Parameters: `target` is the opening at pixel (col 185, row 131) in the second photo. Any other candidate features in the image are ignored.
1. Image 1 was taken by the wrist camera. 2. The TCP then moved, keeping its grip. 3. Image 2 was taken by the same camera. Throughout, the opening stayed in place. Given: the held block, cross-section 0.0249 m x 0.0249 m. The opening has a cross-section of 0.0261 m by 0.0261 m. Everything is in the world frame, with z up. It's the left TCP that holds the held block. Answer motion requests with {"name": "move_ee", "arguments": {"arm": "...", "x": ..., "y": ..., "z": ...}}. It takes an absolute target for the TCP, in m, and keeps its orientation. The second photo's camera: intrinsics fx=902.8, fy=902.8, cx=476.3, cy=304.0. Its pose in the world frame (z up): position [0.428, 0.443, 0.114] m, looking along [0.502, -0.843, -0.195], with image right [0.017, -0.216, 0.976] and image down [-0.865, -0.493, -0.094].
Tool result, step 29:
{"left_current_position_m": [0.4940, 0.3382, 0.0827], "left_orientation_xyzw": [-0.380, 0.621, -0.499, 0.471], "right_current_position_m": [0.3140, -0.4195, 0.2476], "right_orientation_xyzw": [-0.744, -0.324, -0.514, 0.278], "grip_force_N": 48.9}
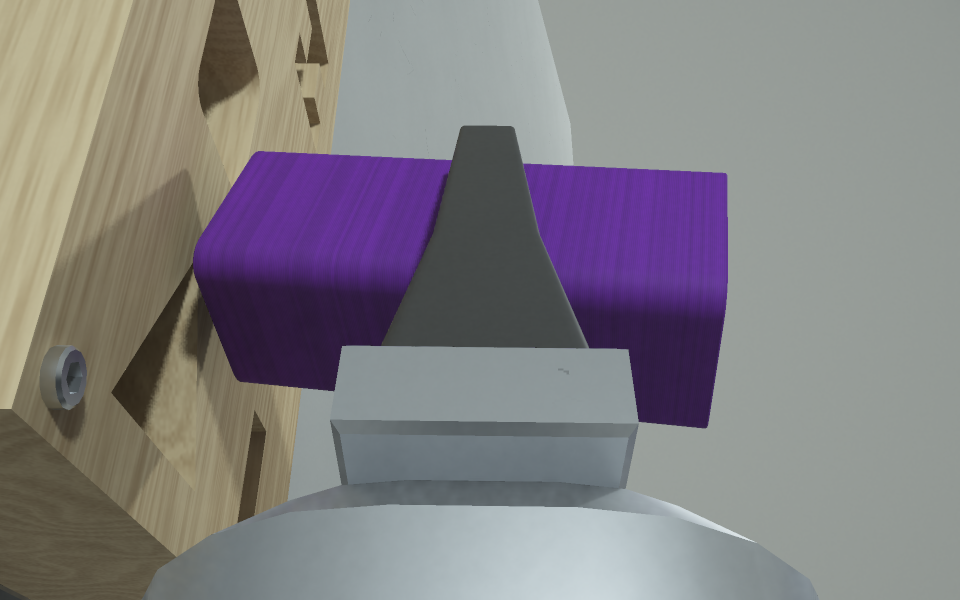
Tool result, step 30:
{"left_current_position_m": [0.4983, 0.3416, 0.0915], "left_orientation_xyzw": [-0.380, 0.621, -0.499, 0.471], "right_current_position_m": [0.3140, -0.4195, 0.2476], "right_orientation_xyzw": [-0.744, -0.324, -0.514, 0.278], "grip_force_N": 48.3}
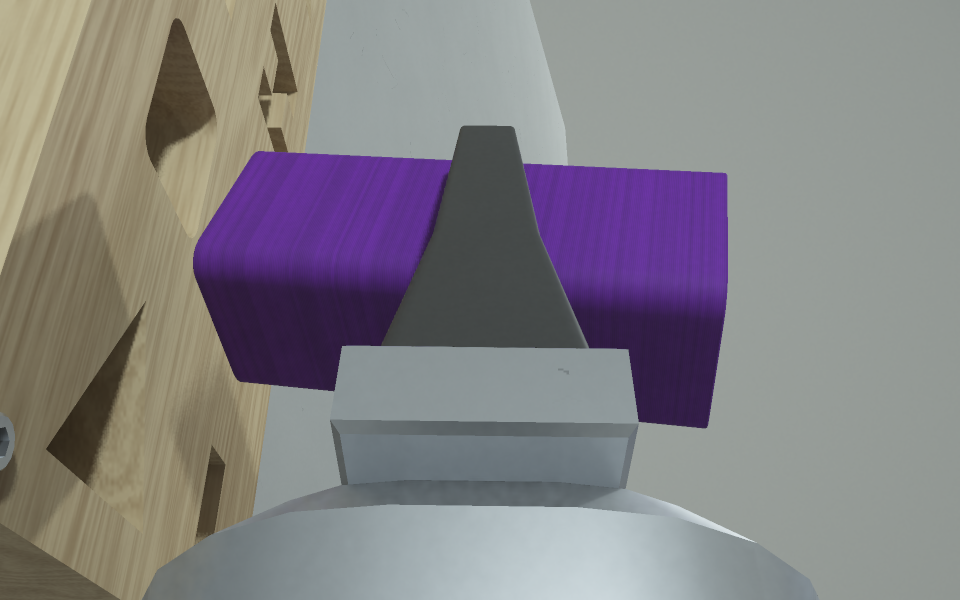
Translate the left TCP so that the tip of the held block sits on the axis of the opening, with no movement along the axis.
{"name": "move_ee", "arguments": {"arm": "left", "x": 0.5234, "y": 0.3408, "z": 0.0913}}
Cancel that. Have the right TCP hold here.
{"name": "move_ee", "arguments": {"arm": "right", "x": 0.3140, "y": -0.4195, "z": 0.2476}}
